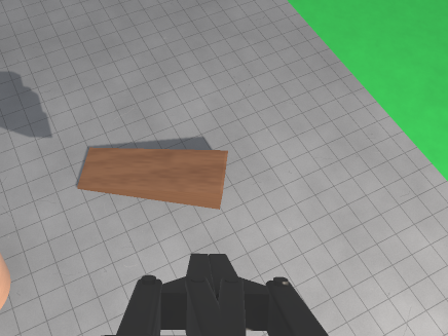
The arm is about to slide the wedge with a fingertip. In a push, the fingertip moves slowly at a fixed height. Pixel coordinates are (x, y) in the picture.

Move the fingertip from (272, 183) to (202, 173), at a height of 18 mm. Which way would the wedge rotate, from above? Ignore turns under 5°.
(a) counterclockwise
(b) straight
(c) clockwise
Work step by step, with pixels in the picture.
In the picture, it goes mostly left.
The center of mass is at (171, 175). Projected to the push's height, it's at (170, 169).
The push's line passes through the center of mass.
Pushing left, through the center of mass, slides it with almost no turn.
Answer: b
